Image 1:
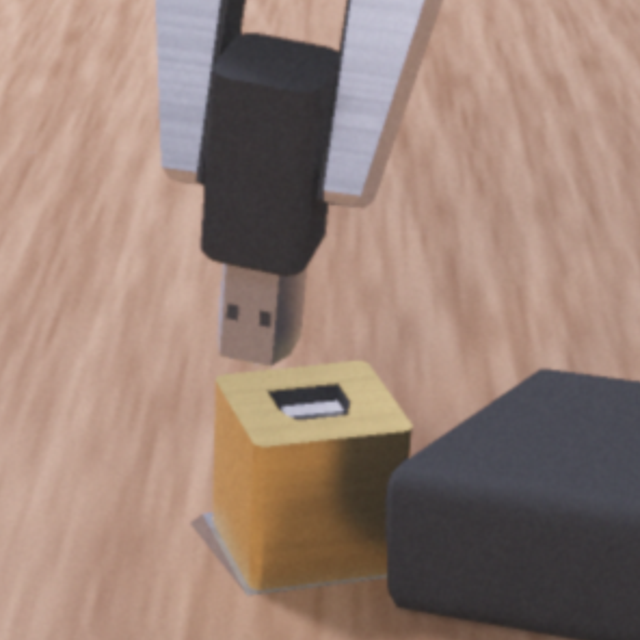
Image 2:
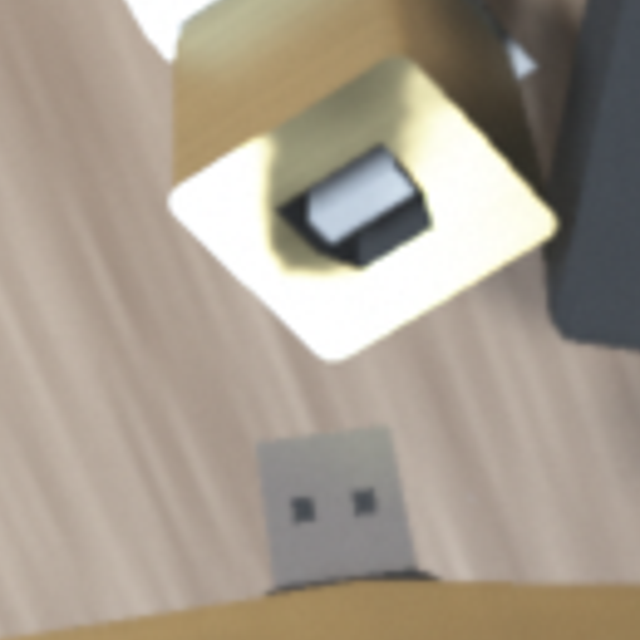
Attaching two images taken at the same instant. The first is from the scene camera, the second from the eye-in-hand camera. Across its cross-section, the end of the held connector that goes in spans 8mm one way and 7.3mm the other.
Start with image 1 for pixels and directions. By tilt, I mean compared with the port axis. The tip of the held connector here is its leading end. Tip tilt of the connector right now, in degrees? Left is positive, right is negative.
+2.4°

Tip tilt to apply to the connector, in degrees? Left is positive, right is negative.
-2.4°

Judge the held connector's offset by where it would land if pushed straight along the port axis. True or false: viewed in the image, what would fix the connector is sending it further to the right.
True

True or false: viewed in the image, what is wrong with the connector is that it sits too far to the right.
False

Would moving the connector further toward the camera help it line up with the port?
No

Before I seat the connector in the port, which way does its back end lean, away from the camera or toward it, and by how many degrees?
Toward the camera, by 4.5 degrees.

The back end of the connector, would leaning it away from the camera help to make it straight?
Yes

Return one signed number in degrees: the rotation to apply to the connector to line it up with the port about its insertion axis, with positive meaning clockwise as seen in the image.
-32.4
